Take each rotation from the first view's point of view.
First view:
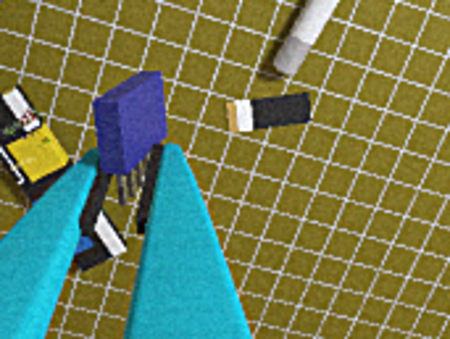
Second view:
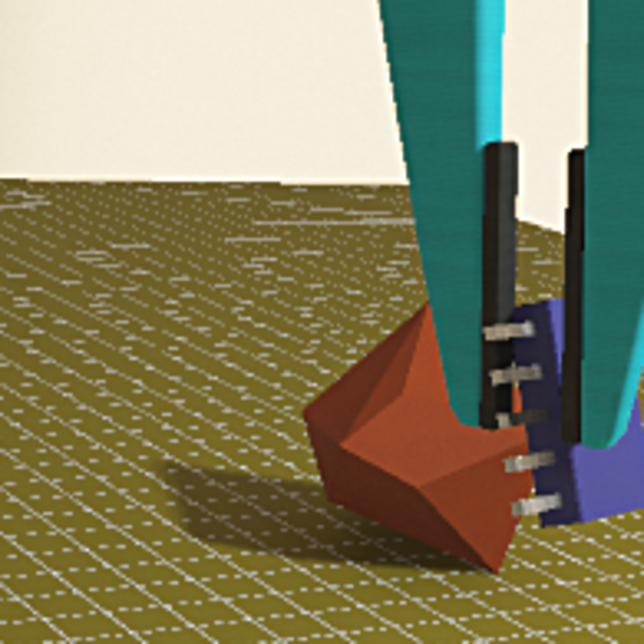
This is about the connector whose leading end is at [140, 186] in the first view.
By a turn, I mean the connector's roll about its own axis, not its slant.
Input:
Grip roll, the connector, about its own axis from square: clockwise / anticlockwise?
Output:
clockwise
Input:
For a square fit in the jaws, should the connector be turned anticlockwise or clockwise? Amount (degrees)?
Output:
anticlockwise, 16°
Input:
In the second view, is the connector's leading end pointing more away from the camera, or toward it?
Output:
toward
